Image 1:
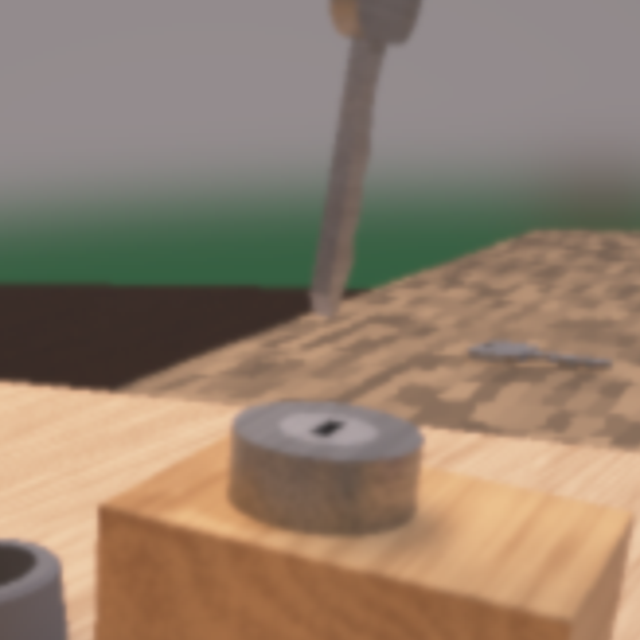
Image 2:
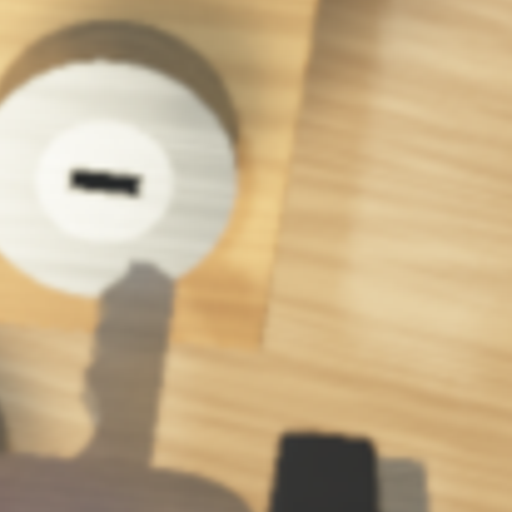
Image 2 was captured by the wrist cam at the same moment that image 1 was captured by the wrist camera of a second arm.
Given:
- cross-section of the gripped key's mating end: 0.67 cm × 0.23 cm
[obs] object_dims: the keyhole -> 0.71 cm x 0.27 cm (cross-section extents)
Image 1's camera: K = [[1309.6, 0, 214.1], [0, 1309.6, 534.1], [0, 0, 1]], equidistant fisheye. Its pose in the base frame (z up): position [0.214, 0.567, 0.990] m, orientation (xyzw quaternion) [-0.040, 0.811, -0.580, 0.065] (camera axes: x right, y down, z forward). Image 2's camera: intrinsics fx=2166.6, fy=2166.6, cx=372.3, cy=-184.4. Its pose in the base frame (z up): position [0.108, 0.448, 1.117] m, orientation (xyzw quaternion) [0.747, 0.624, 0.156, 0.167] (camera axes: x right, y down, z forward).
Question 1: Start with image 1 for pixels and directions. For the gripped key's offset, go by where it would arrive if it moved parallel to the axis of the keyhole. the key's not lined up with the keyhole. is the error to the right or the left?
to the left
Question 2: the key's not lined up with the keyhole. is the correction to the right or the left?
to the right
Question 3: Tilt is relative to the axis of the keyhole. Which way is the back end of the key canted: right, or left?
It's canted right.
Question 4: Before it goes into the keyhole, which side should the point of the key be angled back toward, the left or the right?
It should be angled back toward the right.
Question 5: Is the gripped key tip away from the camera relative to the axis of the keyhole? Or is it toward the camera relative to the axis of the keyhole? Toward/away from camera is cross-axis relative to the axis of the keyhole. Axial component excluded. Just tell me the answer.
toward
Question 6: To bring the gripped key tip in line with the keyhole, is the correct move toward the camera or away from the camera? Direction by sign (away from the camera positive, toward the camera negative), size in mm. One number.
3.9
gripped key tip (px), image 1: [325, 315]
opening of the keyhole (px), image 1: [328, 428]
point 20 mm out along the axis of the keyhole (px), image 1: [341, 274]
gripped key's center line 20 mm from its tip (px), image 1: [352, 152]
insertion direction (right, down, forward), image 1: [-0.06, 0.93, 0.37]
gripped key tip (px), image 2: [140, 273]
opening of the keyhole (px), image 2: [104, 182]
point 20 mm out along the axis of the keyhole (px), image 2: [88, 295]
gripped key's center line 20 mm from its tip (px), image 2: [119, 387]
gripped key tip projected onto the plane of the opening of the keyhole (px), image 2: [149, 187]
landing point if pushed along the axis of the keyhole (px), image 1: [315, 436]
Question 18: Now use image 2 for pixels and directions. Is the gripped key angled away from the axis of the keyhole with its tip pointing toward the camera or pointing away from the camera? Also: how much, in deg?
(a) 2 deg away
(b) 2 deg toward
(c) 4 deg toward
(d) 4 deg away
d
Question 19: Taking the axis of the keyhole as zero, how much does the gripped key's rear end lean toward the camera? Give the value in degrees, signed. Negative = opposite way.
4
